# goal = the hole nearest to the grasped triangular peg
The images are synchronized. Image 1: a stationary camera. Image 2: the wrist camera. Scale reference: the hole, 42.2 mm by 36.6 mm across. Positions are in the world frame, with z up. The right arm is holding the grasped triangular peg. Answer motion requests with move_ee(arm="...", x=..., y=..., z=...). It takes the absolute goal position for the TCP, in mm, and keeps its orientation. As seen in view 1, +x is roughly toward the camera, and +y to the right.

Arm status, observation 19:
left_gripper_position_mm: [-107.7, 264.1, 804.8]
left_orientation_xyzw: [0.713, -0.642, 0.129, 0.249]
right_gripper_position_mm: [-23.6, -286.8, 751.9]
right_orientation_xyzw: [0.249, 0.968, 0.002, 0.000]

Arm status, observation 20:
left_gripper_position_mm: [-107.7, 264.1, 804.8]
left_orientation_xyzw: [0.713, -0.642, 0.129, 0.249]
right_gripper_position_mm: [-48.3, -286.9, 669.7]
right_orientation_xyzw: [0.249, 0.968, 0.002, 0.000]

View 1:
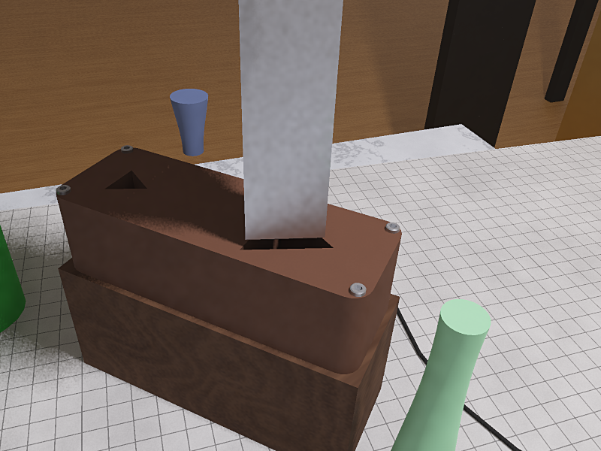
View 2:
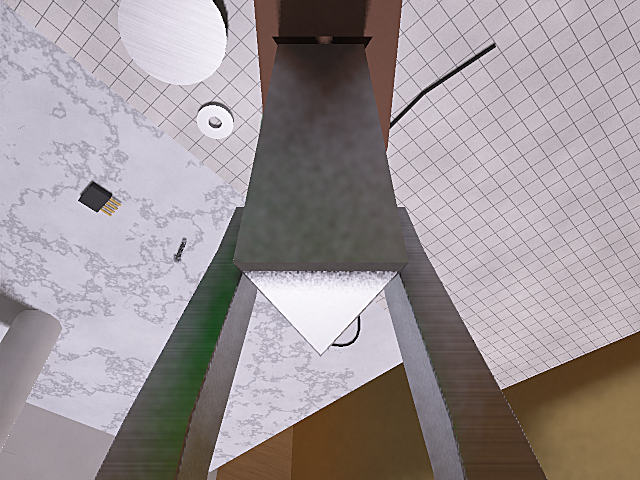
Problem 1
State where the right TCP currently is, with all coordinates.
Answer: [-48.3, -286.9, 669.7]

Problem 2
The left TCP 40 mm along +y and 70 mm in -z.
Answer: move_ee(arm="left", x=-107.7, y=304.1, z=734.8)

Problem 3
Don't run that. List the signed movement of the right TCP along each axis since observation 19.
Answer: [-24.7, -0.1, -82.2]
